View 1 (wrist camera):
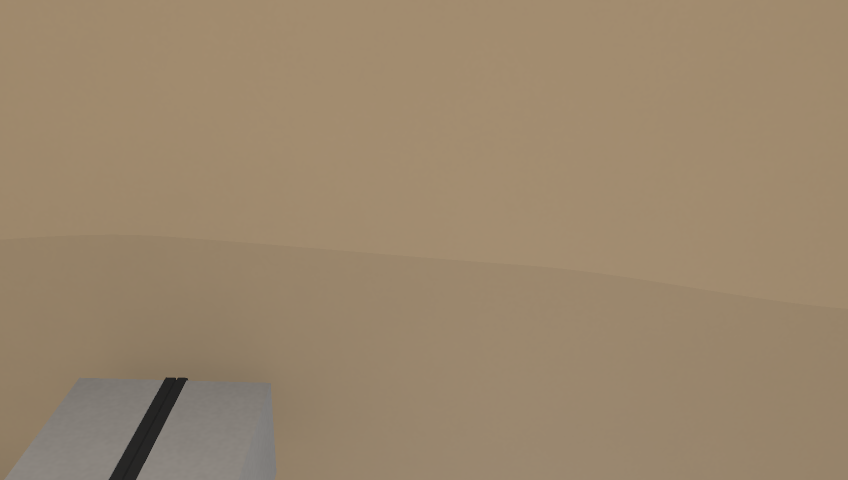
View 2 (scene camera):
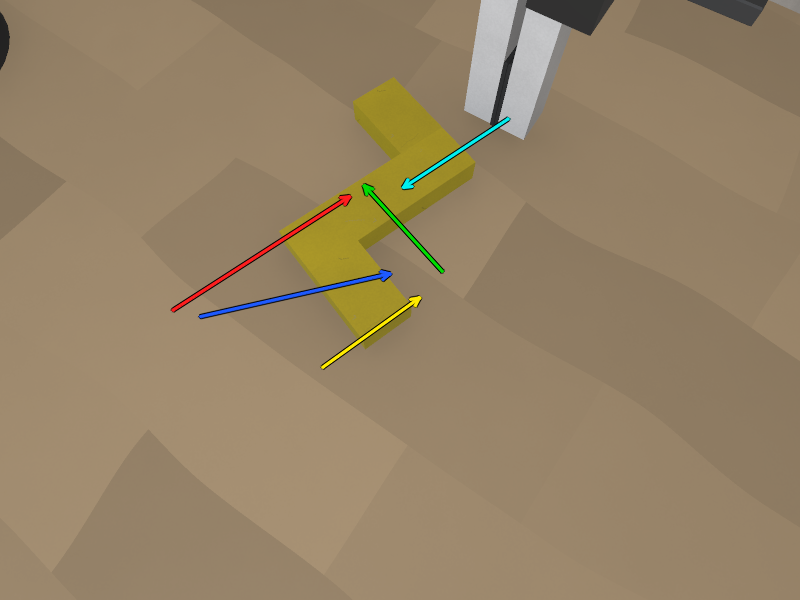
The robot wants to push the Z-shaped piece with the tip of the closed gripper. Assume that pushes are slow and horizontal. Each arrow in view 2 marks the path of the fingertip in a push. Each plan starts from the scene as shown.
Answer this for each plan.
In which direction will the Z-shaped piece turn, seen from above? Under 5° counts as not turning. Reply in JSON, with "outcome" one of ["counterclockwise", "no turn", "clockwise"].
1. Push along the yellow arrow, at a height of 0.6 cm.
{"outcome": "counterclockwise"}
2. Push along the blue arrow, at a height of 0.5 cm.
{"outcome": "counterclockwise"}
